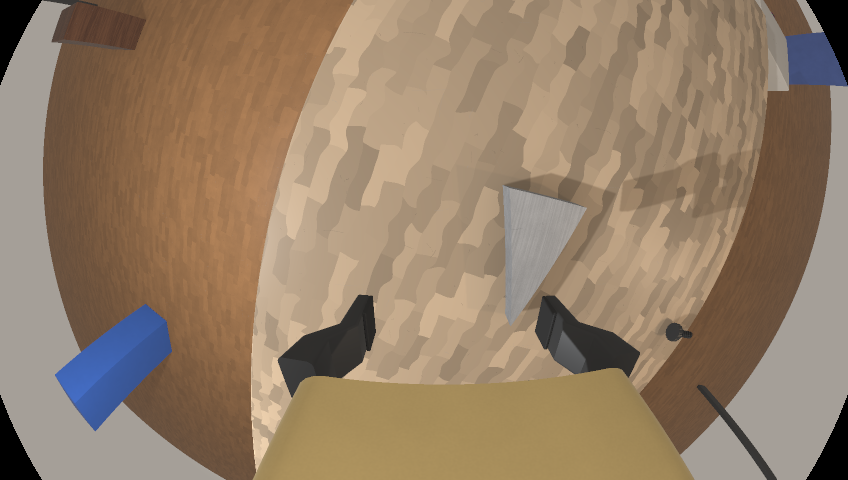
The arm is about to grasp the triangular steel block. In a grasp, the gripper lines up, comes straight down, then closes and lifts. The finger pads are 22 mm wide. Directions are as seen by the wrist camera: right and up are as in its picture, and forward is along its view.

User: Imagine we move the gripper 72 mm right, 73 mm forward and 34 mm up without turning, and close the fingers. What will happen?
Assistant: It's held firmly, and lifts cleanly.

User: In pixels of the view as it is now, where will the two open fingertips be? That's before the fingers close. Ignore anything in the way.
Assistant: (486, 245) and (582, 246)

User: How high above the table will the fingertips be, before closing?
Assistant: 16 mm

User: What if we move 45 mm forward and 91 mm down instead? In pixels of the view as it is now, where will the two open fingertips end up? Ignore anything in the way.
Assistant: (390, 412) and (502, 411)

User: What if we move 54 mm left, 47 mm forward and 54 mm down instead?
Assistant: (318, 363) and (432, 372)

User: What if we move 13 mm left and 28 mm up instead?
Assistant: (348, 259) and (517, 261)

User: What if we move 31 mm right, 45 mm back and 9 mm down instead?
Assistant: (440, 371) and (634, 351)

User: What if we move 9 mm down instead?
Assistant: (375, 330) and (537, 329)

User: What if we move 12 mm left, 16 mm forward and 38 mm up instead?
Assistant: (357, 239) and (509, 241)

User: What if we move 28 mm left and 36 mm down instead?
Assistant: (327, 372) and (483, 379)

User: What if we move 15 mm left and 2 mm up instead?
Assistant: (346, 308) and (512, 311)
